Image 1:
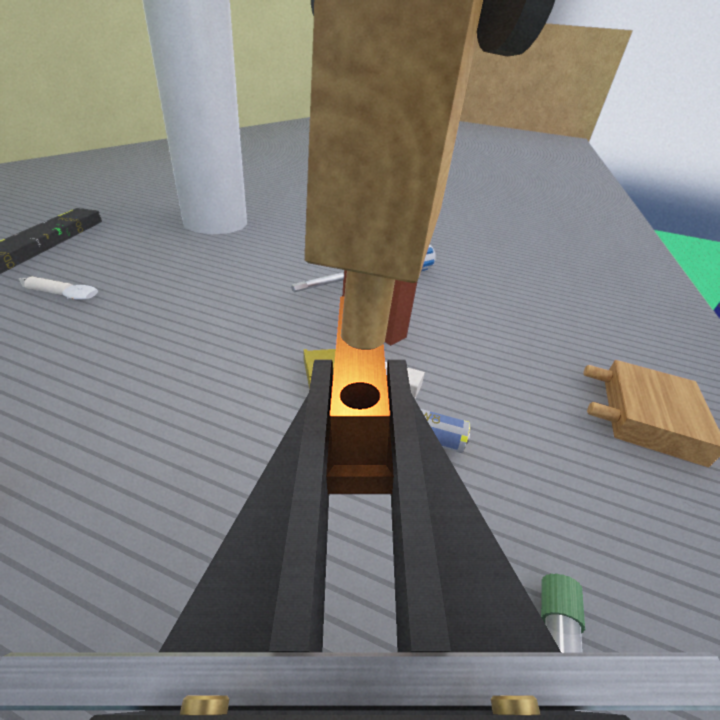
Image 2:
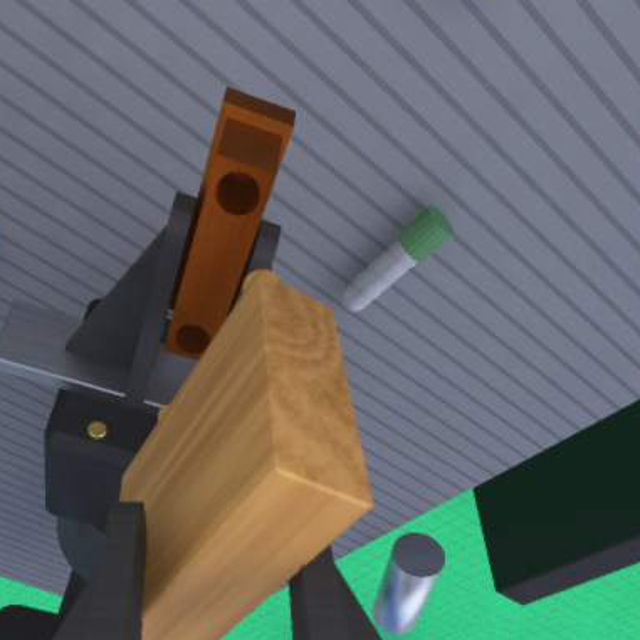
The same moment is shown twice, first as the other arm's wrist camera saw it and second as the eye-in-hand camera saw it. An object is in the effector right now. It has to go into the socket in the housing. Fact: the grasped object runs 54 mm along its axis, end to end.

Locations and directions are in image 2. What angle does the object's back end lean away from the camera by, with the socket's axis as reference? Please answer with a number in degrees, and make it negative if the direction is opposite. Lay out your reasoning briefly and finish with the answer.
Leading end at (214, 355)
50 mm back along its center line: (214, 571)
If it were straight, that would be at (168, 581)
The difference has a component of 15.6 px towards the camera
At about 3.44 px/mm, that's 15.6 / 3.44 = 4.5 mm
Its back end leans asin(4.5 / 50) = 5° that way, so its leading end points away from the camera
Final answer: -5
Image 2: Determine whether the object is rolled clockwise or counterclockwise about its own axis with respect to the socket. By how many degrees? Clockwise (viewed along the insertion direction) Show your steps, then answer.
Across its leading end, its midline runs from (199, 348) to (229, 362)
Matched to the socket, that would run from (197, 351) to (230, 359)
So it's rolled about 14° clockwise
Final answer: Clockwise, 14 deg
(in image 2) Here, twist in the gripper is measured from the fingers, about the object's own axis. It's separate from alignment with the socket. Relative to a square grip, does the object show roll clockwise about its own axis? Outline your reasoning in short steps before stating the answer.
Across its leading end, its midline runs from (199, 348) to (229, 362)
Square in the fingers, that would run from (197, 355) to (231, 355)
So it's rolled about 29° clockwise
Final answer: Yes
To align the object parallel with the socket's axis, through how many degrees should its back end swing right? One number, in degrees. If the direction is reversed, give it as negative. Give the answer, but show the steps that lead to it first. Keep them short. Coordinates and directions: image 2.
Leading end at (214, 355)
50 mm back along its center line: (214, 571)
If it were straight, that would be at (168, 581)
The difference has a component of 41.7 px right
At about 6.9 px/mm, that's 41.7 / 6.9 = 6.0 mm
Its back end leans asin(6.0 / 50) = 7° that way, so its leading end points left
Final answer: -7
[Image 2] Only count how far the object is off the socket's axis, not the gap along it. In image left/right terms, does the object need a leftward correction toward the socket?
Yes
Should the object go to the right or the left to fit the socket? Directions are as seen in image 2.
It should go to the left.
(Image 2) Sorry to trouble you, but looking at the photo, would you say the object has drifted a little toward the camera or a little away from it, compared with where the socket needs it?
away
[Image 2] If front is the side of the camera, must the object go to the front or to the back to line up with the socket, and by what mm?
To the front, 7.1 mm.
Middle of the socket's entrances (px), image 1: (360, 343)
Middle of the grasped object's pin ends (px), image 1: (382, 300)
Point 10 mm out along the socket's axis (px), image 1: (360, 305)
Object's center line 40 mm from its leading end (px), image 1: (423, 30)
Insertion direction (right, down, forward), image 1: [0.00, 0.79, 0.61]
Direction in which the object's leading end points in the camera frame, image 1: [-0.11, 0.85, 0.52]
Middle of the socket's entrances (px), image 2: (212, 274)
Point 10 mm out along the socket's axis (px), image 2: (205, 305)
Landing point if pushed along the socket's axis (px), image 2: (224, 307)
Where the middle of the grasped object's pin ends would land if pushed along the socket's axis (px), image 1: (380, 361)
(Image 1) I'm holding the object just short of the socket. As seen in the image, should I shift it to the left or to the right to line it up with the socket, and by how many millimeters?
To the left, 4.5 mm
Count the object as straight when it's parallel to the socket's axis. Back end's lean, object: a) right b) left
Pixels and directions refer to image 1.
a
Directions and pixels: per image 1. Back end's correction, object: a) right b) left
b
